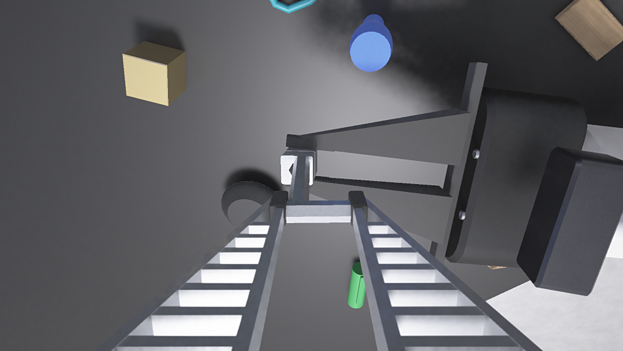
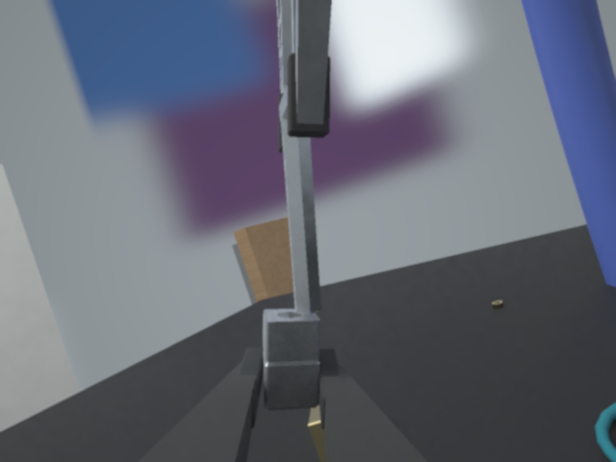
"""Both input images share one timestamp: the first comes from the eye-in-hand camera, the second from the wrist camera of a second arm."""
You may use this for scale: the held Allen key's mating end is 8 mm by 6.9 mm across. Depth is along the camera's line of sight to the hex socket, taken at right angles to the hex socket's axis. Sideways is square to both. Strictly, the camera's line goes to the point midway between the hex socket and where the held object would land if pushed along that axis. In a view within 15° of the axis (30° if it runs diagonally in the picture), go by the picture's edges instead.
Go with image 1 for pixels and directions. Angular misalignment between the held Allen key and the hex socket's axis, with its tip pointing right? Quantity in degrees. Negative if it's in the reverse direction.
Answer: -8
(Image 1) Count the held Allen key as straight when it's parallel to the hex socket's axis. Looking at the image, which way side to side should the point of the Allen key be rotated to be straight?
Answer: Right
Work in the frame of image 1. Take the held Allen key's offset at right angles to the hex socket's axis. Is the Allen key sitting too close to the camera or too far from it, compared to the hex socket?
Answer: Too close
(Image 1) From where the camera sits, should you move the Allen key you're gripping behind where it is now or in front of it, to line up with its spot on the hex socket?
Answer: Behind
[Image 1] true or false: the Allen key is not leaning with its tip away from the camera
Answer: true
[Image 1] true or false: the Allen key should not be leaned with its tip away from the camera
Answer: false
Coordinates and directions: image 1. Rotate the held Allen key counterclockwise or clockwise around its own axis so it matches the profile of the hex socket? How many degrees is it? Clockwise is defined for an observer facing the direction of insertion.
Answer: 0°
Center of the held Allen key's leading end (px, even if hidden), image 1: x=301, y=162
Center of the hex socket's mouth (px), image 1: x=296, y=170
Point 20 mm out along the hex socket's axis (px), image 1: x=290, y=182
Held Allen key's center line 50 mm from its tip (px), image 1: x=298, y=206
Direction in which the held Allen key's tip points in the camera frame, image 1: [-0.01, -0.36, 0.93]
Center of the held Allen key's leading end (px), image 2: x=308, y=310
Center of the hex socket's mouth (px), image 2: x=290, y=314
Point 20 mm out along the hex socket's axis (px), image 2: x=290, y=244
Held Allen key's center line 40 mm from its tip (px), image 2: x=297, y=165
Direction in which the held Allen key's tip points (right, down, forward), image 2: [0.07, 0.99, 0.13]
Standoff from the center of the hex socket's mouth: 1.7 mm
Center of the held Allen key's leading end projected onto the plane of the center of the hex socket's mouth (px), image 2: x=308, y=316
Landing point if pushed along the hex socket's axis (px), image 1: x=302, y=161
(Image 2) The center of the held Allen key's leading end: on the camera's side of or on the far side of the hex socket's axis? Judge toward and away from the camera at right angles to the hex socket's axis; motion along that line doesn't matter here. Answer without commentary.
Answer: Camera's side
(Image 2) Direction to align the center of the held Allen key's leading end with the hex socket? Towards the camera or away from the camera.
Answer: Away
